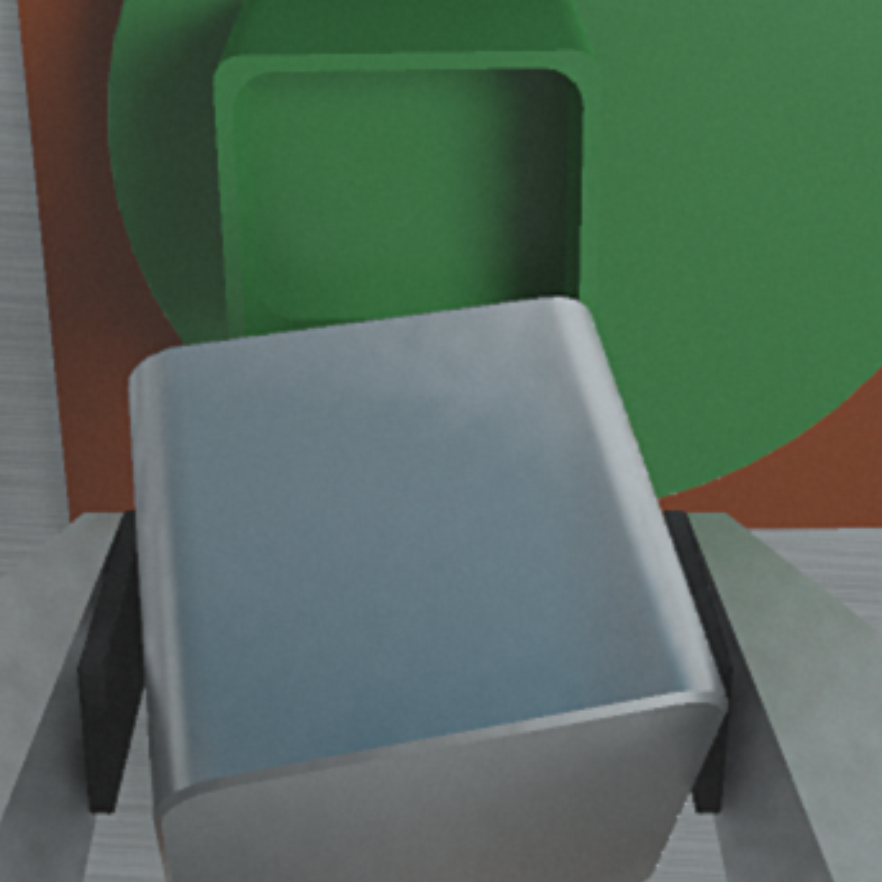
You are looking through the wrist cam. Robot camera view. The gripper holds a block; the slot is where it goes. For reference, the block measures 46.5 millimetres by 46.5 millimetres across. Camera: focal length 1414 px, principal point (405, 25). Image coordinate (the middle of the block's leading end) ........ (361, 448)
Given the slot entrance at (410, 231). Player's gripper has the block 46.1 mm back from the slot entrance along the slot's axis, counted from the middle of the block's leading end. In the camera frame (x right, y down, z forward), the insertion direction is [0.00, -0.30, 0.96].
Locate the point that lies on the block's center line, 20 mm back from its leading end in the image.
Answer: (396, 628)
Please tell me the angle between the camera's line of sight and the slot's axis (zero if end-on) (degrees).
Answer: 25.5
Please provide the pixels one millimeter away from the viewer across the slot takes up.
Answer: 6.6
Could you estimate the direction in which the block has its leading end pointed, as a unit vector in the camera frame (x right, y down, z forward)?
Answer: [-0.19, -0.66, 0.73]
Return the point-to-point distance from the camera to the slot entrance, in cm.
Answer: 19.7 cm
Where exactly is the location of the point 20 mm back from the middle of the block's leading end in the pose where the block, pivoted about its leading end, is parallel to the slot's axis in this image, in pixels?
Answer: (355, 572)
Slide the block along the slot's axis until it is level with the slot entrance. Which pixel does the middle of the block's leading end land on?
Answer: (371, 255)
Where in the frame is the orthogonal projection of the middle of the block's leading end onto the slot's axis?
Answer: (411, 418)
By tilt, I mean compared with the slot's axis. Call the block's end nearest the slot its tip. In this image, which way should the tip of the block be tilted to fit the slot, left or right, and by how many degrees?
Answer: Right, 11.5 degrees
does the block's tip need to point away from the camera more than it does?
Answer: yes
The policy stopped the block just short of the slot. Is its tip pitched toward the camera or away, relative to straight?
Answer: Its tip is pitched toward the camera.
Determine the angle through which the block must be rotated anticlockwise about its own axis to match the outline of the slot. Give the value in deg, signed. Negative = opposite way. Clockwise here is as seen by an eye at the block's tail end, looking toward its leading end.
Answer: 0.9
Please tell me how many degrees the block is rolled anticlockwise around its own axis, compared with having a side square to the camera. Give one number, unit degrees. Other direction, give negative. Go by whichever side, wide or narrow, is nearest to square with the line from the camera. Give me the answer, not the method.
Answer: -7.1
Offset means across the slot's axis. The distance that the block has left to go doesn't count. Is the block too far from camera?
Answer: Yes
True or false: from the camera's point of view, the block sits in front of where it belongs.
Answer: False
